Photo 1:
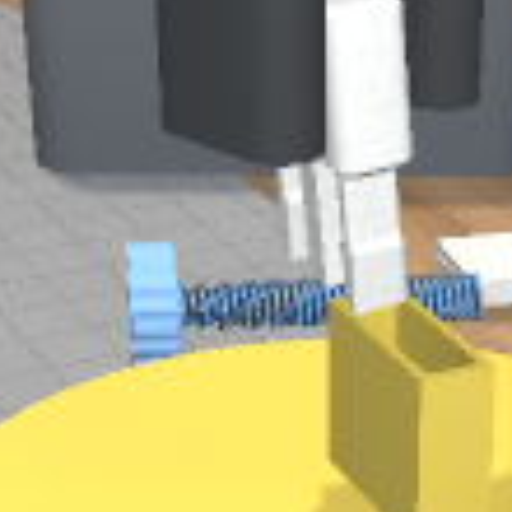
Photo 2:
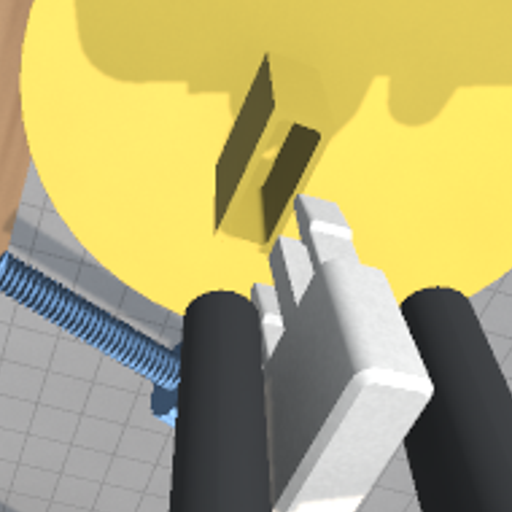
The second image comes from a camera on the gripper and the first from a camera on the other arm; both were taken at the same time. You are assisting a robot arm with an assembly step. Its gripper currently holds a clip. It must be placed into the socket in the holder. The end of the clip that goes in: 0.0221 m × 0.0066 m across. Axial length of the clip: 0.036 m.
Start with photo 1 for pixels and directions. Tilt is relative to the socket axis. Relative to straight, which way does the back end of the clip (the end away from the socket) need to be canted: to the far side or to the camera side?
Far side

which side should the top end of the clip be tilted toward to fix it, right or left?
right

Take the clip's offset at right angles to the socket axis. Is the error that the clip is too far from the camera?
Yes

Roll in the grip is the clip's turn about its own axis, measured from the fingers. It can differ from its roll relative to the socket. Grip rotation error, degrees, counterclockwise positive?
-22.1°

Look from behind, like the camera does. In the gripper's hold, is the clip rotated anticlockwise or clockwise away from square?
It's rotated clockwise by 22.1 degrees.

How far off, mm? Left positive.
8 mm
